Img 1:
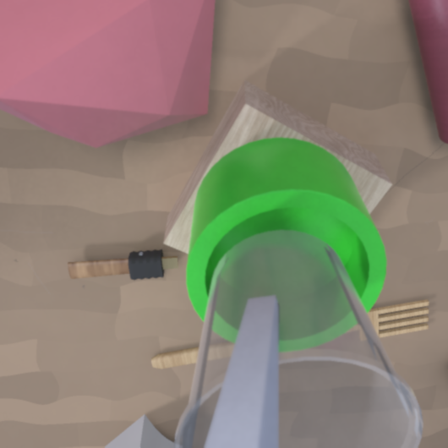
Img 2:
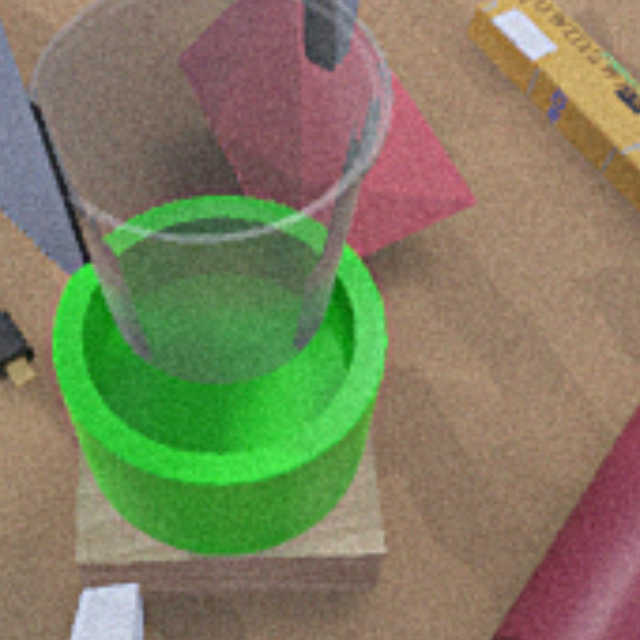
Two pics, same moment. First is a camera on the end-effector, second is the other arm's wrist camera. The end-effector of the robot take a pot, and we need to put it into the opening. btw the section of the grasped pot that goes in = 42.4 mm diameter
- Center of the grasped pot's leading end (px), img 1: (279, 286)
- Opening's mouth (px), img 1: (288, 279)
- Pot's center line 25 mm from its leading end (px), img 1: (287, 346)
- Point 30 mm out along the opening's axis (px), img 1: (299, 346)
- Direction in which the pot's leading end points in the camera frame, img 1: [-0.10, -0.48, 0.87]
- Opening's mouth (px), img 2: (217, 327)
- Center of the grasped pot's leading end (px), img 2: (218, 287)
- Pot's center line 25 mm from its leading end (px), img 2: (213, 211)
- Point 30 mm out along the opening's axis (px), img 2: (212, 241)
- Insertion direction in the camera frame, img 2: [0.09, 0.49, 0.87]
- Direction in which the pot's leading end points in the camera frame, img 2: [0.09, 0.49, 0.87]
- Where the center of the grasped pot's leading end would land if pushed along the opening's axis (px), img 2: (219, 307)
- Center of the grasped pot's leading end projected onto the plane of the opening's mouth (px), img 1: (277, 272)

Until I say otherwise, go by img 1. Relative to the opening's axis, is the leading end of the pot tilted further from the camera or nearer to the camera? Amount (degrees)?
0 degrees

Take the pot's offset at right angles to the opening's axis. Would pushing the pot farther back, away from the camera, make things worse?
No

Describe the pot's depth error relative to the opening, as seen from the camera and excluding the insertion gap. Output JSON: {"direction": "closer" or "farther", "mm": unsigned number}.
{"direction": "closer", "mm": 3}

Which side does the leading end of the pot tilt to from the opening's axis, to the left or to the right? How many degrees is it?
0 degrees

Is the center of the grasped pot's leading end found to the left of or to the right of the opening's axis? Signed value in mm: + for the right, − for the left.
-3

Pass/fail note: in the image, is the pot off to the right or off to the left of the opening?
Off to the left

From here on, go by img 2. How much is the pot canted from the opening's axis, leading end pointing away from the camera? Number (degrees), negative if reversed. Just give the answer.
0

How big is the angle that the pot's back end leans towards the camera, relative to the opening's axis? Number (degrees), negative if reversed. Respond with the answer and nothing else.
0
